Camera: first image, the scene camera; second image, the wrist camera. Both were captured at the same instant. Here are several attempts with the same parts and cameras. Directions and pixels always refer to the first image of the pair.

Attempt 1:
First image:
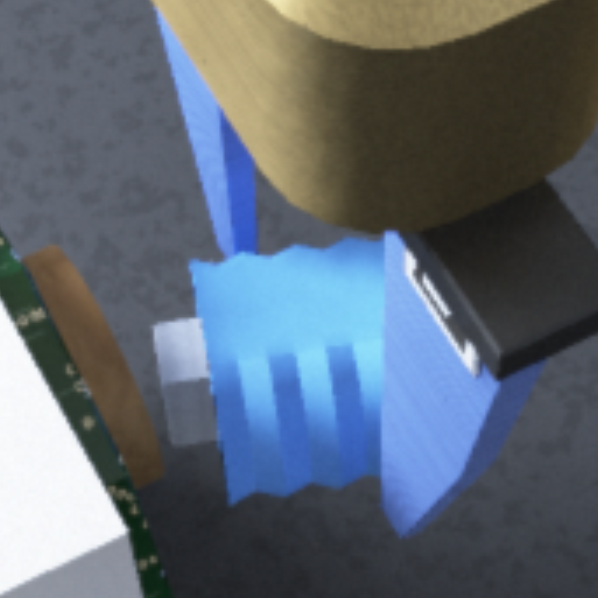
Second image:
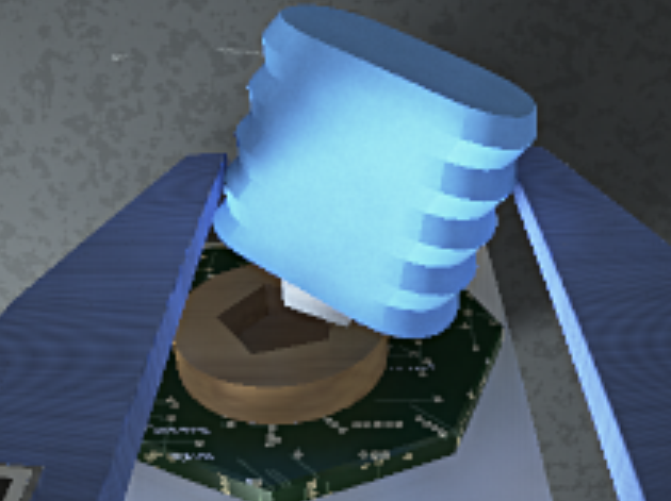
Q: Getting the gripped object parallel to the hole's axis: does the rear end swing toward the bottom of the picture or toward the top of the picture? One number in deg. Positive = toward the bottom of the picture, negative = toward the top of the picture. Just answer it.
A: -16
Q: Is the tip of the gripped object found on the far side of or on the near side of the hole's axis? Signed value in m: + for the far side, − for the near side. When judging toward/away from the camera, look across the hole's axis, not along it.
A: -0.005
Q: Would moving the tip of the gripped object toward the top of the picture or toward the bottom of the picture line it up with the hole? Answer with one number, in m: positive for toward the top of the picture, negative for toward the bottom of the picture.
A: 0.007
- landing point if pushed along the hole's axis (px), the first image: (129, 402)
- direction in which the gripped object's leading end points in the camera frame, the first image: [-0.99, 0.15, -0.06]

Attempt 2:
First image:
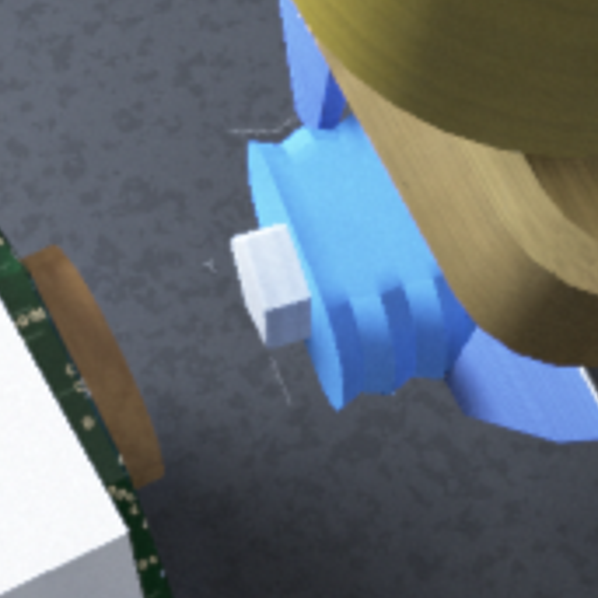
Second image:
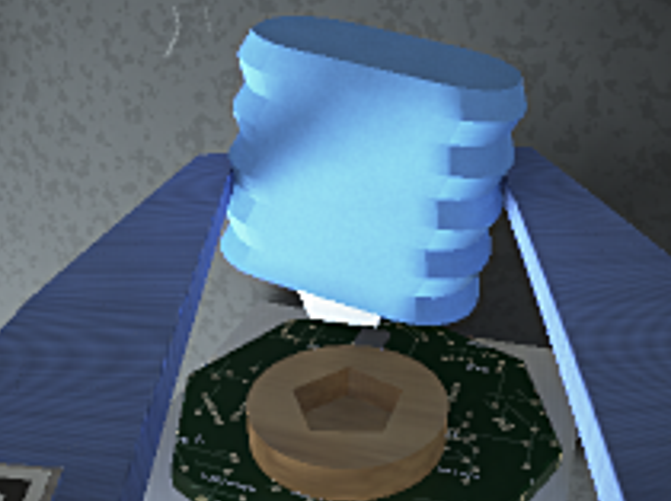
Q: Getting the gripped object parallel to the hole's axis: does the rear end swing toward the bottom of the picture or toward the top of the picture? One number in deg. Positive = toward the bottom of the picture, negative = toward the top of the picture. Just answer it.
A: -8
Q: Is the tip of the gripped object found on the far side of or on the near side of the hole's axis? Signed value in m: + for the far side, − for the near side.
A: -0.002
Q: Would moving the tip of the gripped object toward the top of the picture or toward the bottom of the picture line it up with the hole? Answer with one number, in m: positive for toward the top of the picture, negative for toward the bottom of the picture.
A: -0.001
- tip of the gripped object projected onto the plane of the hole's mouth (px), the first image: (105, 355)
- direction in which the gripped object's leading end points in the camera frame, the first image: [-0.94, 0.30, -0.14]
